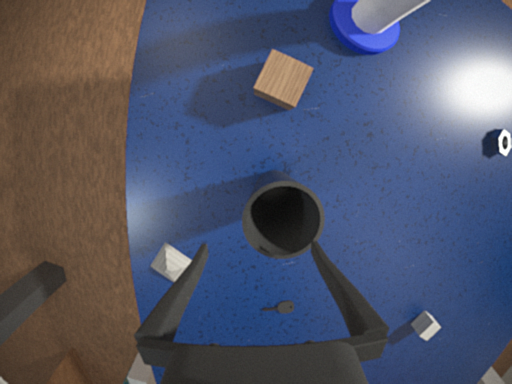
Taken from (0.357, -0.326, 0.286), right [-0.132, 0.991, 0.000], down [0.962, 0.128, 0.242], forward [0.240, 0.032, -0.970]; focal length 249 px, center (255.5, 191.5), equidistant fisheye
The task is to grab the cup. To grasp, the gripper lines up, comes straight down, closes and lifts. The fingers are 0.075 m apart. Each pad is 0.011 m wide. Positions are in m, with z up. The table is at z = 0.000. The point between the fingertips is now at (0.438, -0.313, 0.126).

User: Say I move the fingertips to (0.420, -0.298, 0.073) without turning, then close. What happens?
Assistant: It's held firmly, and lifts cleanly.

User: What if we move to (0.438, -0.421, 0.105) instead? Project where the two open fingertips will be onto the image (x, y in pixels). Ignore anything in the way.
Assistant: (98, 217) and (172, 218)

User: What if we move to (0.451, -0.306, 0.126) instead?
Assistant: (216, 265) and (316, 262)
